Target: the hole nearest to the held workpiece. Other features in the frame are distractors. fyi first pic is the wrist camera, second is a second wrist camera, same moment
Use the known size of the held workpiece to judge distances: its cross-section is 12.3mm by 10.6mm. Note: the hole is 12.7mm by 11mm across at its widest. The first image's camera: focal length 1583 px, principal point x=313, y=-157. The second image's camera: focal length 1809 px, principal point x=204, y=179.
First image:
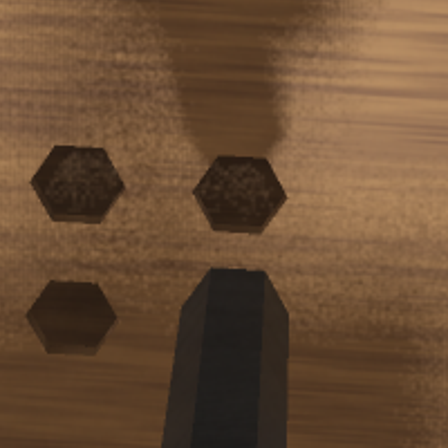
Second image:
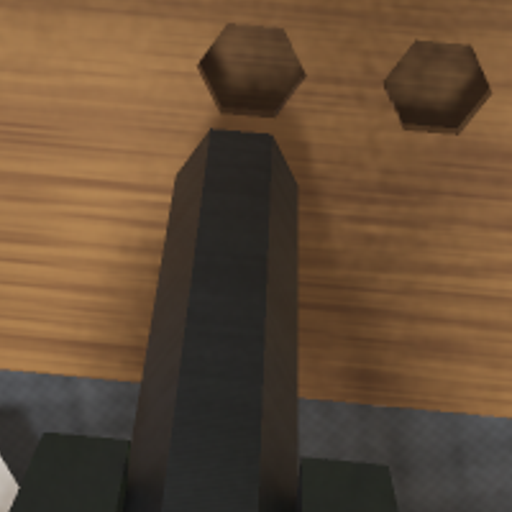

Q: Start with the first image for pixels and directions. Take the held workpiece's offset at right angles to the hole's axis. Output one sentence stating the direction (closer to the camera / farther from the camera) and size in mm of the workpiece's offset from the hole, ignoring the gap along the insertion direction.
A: The workpiece is 1 mm closer to the camera.
